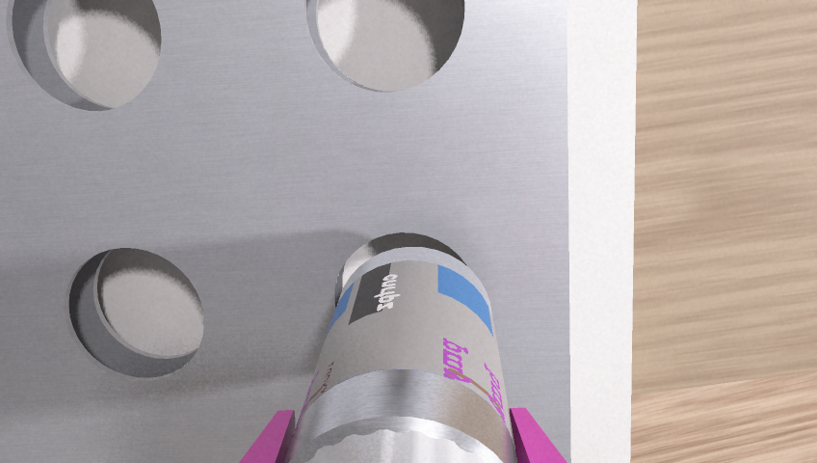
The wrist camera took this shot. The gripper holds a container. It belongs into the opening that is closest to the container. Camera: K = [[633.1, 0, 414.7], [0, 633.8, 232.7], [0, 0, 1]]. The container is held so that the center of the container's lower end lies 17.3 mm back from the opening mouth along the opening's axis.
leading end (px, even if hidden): [414, 315]
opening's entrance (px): [405, 303]
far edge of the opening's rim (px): [396, 369]
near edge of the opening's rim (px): [414, 233]
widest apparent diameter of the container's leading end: 139 px
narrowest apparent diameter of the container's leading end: 124 px
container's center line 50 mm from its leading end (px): [406, 419]
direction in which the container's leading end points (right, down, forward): [0.04, -0.34, 0.94]
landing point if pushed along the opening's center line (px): [416, 296]
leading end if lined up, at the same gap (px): [402, 322]
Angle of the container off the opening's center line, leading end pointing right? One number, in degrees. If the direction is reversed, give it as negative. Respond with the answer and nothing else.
-1
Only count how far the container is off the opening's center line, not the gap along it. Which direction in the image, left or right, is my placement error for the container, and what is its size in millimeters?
Right, 3.3 mm
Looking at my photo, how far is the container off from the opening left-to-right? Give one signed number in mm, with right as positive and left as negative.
+3.3 mm
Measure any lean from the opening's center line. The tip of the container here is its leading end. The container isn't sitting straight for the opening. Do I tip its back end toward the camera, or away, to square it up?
Toward
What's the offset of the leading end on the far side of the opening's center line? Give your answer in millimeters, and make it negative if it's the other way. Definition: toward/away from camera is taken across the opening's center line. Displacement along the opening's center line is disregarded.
-2.7
